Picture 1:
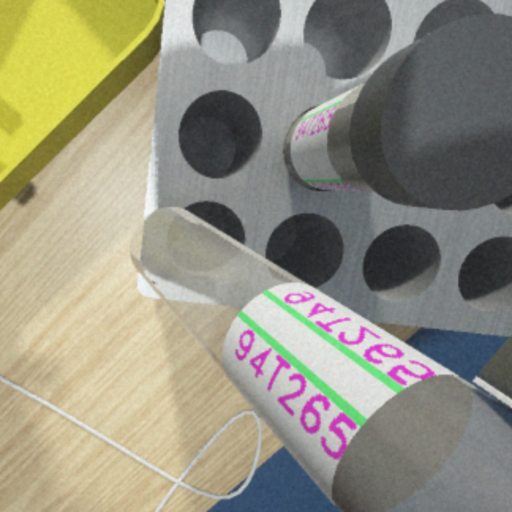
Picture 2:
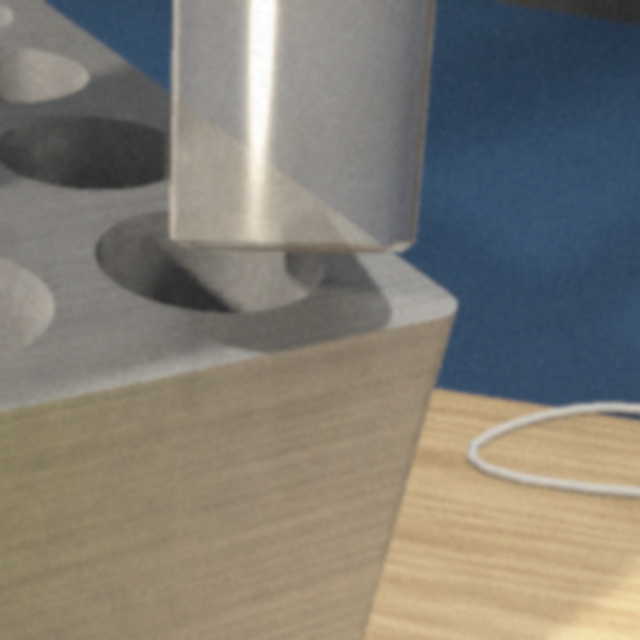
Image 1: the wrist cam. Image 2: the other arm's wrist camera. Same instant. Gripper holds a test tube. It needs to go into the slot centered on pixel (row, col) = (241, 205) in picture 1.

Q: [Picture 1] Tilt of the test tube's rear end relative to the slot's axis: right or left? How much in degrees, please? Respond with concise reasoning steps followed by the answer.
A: Tip at [166, 244]
50 mm back along its center line: [234, 303]
If it were straight, that would be at [165, 273]
The difference has a component of 70.6 px right
At about 3.85 px/mm, that's 70.6 / 3.85 = 18.3 mm
Its rear end leans asin(18.3 / 50) = 21° that way, so its tip points left
Answer: Right, 21°
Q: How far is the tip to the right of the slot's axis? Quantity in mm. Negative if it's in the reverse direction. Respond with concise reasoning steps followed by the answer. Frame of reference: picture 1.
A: Tip at [166, 244], slot at [205, 241]
Gap along the axis ≈ 7.4 mm
Pushed straight in, it lands at [166, 242]
Its miss has a component of 39.2 px left
Scale that way ≈ 2.62 px/mm
Offset = 39.2 / 2.62 = 15.0 mm
Answer: -15.0
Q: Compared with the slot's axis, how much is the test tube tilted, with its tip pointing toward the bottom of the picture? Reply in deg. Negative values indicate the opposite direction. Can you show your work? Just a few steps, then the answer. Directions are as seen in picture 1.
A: Tip at [166, 244]
50 mm back along its center line: [234, 303]
If it were straight, that would be at [165, 273]
The difference has a component of 34.4 px toward the bottom of the picture
At about 3.74 px/mm, that's 34.4 / 3.74 = 9.2 mm
Its rear end leans asin(9.2 / 50) = 11° that way, so its tip points toward the top of the picture
Answer: -11
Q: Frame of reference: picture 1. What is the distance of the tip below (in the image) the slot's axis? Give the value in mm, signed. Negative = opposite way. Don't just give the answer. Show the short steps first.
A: Tip at [166, 244], slot at [205, 241]
Gap along the axis ≈ 7.4 mm
Pushed straight in, it lands at [166, 242]
Its miss has a component of 0.8 px toward the bottom of the picture
Scale that way ≈ 2.61 px/mm
Offset = 0.8 / 2.61 = 0.3 mm
Answer: +0.3
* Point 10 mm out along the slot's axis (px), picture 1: [208, 245]
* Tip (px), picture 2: [290, 249]
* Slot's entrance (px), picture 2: [209, 256]
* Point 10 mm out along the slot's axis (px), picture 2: [217, 182]
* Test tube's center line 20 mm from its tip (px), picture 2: [299, 65]
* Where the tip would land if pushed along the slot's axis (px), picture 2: [281, 305]
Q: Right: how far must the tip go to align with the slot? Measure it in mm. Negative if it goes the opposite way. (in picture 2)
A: -9.9
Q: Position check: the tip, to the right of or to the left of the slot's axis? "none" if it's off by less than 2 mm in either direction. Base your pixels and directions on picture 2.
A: Right
